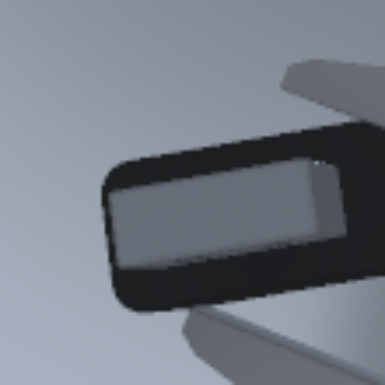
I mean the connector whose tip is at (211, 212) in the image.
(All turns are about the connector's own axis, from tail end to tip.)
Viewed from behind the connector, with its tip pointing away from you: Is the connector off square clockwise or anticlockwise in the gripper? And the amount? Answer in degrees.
clockwise, 31°
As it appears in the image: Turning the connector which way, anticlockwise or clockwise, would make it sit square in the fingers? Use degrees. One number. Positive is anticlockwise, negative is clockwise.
-31
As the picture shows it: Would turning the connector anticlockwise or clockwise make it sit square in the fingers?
clockwise
